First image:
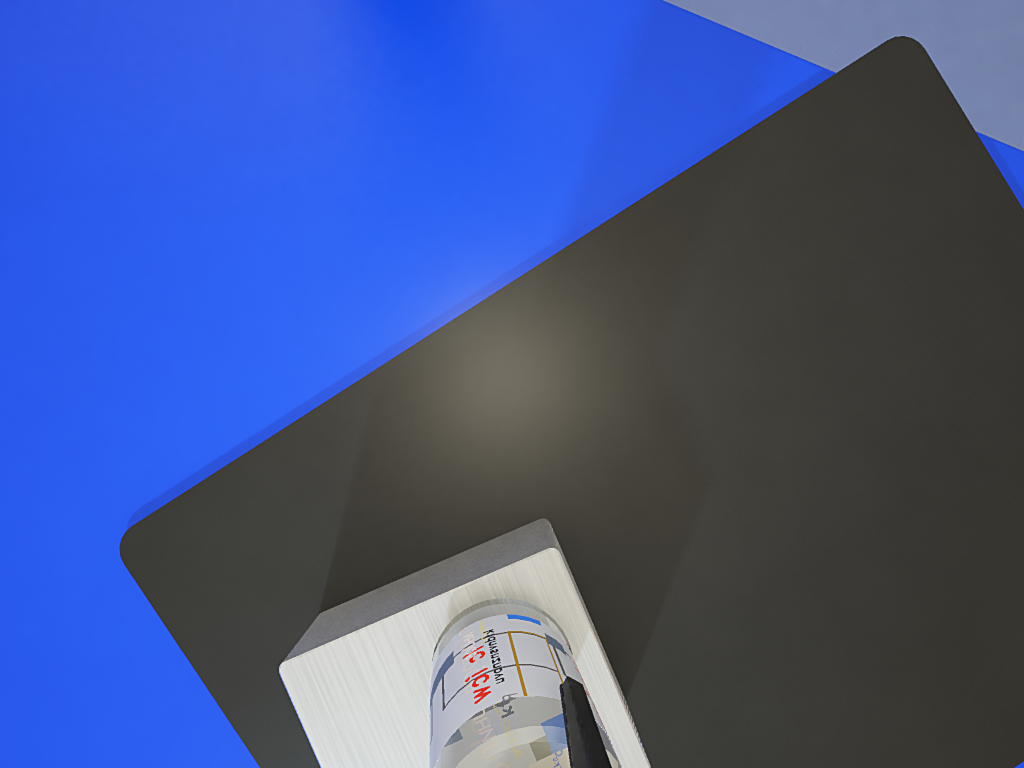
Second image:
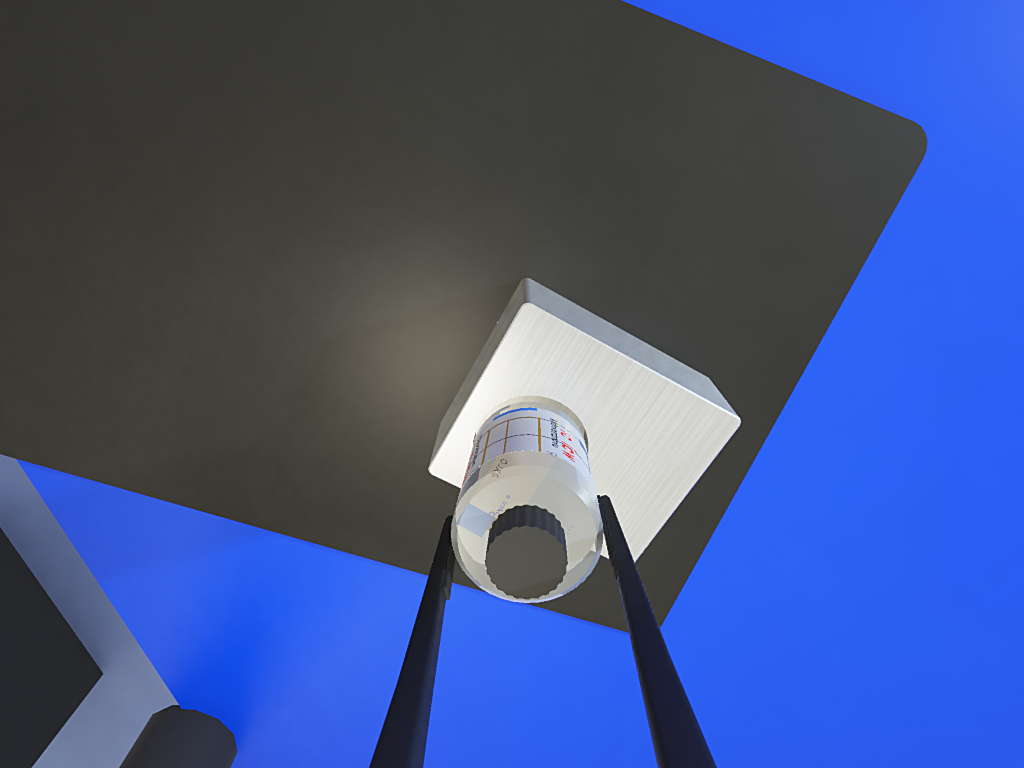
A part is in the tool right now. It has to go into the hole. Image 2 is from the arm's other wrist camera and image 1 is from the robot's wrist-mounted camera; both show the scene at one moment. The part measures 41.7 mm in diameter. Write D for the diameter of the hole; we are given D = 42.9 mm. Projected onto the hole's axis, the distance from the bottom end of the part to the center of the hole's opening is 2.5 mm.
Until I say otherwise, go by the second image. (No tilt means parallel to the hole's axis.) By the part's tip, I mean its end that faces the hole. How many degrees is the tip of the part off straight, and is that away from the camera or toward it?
7°, away from the camera
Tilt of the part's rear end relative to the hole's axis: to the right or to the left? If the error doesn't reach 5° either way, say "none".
none
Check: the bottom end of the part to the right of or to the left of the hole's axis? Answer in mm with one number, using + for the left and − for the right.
0.6
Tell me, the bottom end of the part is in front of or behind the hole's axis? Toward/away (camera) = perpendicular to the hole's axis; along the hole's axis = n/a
Behind
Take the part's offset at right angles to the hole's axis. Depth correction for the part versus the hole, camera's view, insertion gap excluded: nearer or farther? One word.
nearer
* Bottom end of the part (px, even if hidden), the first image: (501, 669)
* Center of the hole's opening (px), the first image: (502, 669)
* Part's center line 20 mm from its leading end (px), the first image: (509, 708)
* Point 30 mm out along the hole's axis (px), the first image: (502, 724)
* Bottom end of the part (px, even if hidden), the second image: (529, 454)
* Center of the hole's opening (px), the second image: (530, 448)
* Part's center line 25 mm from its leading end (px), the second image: (528, 482)
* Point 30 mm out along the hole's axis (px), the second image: (532, 492)
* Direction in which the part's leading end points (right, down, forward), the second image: [0.03, -0.26, 0.96]
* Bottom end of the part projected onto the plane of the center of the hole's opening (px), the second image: (529, 451)
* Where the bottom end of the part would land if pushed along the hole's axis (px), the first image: (501, 665)
